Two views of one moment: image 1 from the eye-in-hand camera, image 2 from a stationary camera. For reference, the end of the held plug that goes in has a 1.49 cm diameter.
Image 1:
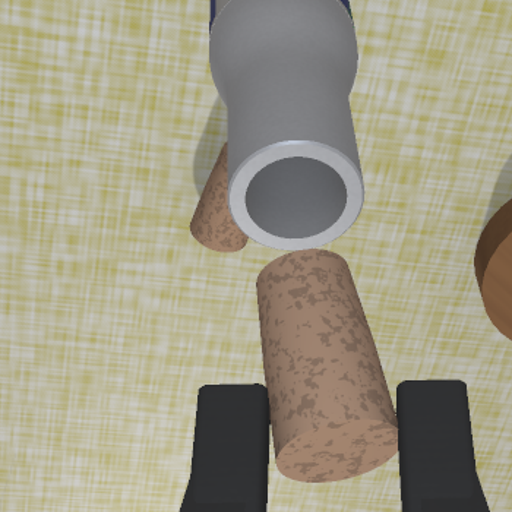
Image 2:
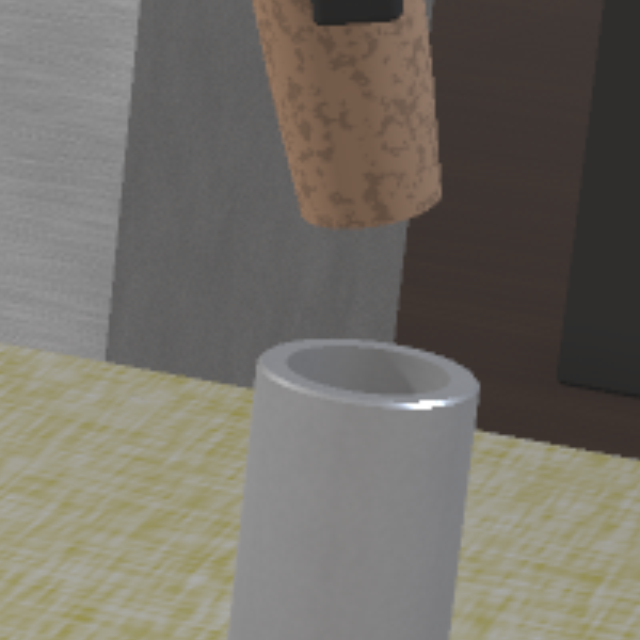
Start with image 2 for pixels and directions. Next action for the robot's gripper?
Swing the held plug's back end 14° right and 6° away from the camera, pivoting on its tip. Shift the held plug 1 mm right. Then push it straight in.
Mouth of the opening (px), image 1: (296, 198)
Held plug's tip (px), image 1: (302, 277)
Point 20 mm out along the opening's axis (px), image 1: (304, 288)
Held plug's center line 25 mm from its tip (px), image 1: (337, 443)
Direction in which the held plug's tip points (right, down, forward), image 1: [-0.19, -0.72, 0.67]
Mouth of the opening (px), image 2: (368, 369)
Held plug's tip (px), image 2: (371, 202)
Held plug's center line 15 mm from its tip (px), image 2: (347, 52)
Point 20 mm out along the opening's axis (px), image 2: (391, 165)
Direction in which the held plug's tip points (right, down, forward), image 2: [0.21, 0.93, 0.31]
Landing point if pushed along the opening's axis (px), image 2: (352, 368)
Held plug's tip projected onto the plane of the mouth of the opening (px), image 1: (296, 206)
